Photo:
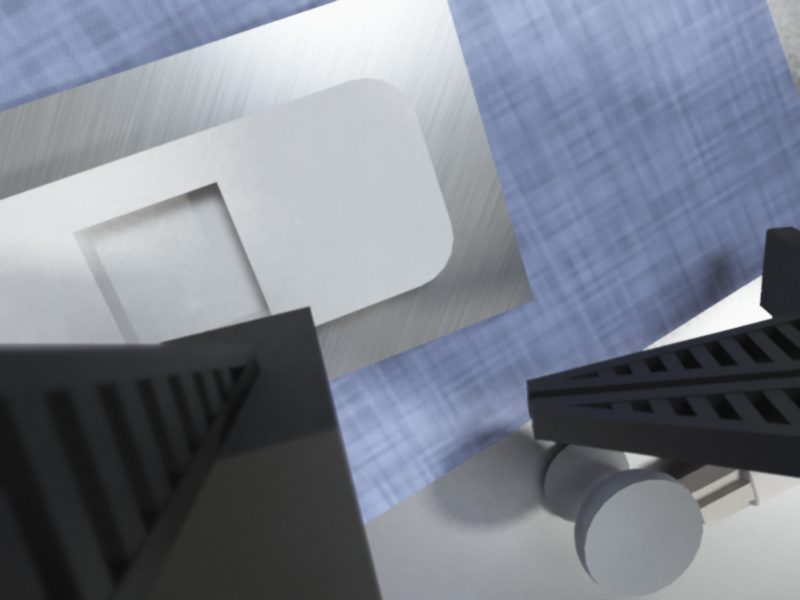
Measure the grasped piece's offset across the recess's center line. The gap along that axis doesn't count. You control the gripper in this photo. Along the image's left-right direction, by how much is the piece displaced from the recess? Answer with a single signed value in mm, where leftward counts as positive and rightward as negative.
-14.2 mm
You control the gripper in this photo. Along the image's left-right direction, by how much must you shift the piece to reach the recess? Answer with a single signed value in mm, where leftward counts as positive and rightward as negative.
+14.2 mm
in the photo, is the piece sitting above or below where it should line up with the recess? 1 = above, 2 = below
2
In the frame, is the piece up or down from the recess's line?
It's down from the line in the frame.
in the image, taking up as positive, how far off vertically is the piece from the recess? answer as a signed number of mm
-18.2 mm
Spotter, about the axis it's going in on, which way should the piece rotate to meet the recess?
Counterclockwise
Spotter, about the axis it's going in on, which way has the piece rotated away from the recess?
Clockwise
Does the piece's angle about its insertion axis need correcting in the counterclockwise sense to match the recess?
Yes.
